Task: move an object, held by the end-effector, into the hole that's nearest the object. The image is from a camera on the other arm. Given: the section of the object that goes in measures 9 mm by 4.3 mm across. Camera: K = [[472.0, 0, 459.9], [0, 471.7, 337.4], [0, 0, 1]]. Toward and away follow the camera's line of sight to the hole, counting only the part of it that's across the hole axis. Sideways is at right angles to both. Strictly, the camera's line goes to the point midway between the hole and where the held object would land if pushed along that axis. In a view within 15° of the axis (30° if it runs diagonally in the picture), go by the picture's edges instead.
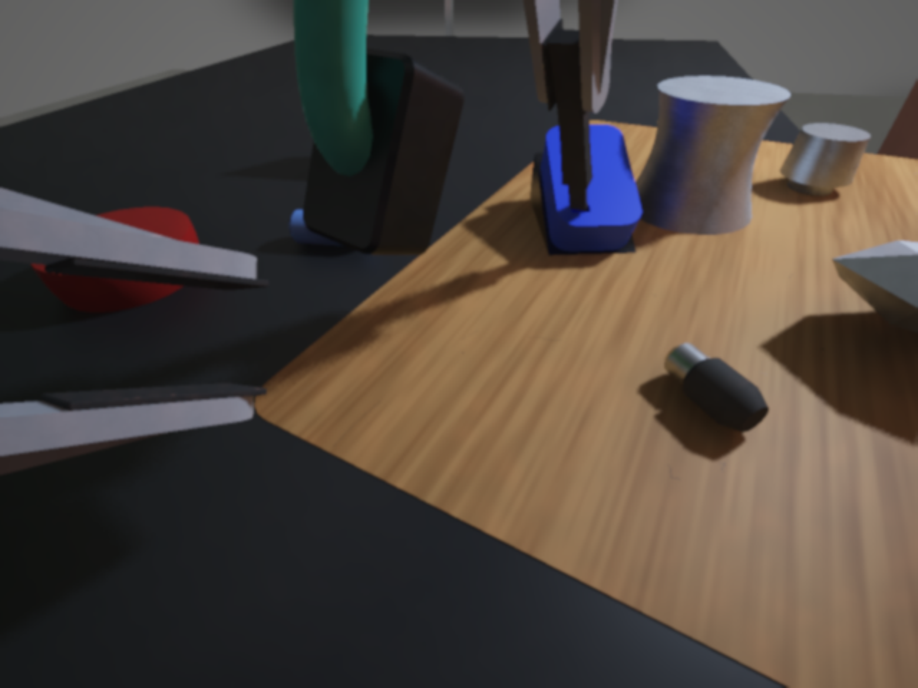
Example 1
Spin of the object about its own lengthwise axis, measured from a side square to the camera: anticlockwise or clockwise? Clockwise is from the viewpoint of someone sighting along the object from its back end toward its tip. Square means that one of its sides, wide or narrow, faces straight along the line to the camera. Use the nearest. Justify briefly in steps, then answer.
Across its tip, its midline runs from (570, 205) to (586, 208)
Square to the camera, that would run from (570, 208) to (586, 206)
So it's rolled about 23° clockwise
Answer: Clockwise
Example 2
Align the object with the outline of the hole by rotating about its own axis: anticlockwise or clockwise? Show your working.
Across its tip, its midline runs from (570, 205) to (586, 208)
Matched to the hole, that would run from (570, 208) to (586, 205)
So it's rolled about 28° clockwise
Answer: Anticlockwise
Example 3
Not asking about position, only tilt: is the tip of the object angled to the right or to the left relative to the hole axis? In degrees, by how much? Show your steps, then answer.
Tip at (578, 207)
50 mm back along its center line: (574, 129)
If it were straight, that would be at (603, 129)
The difference has a component of 27.8 px to the left
At about 2.31 px/mm, that's 27.8 / 2.31 = 12.0 mm
Its back end leans asin(12.0 / 50) = 14° that way, so its tip points to the right
Answer: Right, 14°
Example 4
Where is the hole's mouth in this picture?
(580, 208)
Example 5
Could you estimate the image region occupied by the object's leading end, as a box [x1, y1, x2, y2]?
[569, 202, 587, 211]
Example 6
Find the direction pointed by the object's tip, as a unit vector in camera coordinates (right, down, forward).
[0.25, 0.44, 0.86]
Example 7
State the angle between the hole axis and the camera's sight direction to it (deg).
42°
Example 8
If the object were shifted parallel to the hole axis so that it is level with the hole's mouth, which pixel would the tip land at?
(578, 208)
